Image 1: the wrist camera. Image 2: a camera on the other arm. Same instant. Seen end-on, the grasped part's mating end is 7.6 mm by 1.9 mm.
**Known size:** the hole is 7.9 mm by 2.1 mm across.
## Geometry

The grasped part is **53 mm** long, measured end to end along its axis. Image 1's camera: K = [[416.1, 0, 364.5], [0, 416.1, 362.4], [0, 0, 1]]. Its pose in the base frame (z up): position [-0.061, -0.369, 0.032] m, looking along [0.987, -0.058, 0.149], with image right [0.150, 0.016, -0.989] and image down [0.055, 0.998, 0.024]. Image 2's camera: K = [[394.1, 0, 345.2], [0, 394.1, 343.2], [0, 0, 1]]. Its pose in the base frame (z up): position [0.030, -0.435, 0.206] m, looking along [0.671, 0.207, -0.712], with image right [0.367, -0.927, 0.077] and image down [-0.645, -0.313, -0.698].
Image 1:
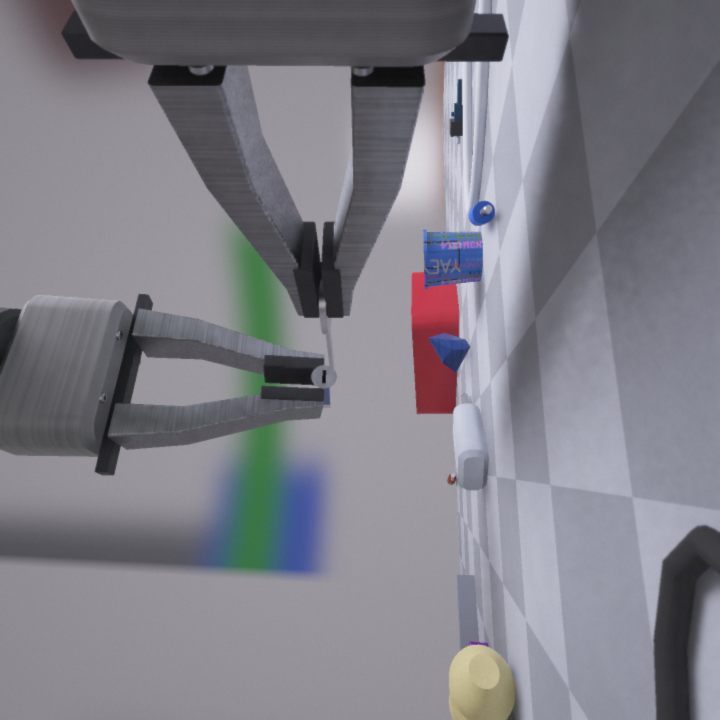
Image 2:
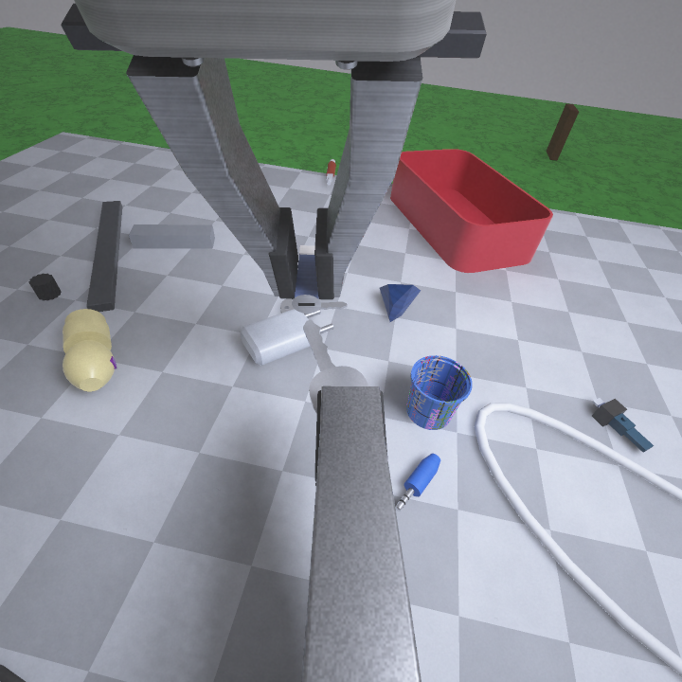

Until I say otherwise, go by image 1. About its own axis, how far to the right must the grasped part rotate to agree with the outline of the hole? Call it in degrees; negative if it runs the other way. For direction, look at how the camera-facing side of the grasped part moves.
2
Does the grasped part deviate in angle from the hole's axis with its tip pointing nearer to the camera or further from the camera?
Nearer
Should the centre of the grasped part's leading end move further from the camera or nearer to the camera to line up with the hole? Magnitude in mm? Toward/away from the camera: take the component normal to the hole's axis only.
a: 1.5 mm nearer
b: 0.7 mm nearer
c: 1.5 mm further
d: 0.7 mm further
b
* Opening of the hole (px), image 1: (324, 376)
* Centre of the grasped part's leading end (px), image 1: (332, 369)
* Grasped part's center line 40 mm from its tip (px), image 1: (325, 307)
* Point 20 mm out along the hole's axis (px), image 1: (322, 360)
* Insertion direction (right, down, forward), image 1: [-0.05, 0.42, 0.91]
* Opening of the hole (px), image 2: (306, 304)
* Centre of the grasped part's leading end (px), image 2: (308, 321)
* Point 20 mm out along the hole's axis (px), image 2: (303, 340)
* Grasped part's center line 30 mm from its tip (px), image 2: (331, 372)
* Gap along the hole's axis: 6.4 mm
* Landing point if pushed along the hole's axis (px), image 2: (309, 310)
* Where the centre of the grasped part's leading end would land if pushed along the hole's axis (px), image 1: (332, 374)
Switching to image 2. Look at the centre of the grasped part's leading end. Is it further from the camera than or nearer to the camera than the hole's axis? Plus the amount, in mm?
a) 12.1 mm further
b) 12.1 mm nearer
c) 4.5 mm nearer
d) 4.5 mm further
d
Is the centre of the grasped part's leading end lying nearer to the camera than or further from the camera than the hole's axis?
Further
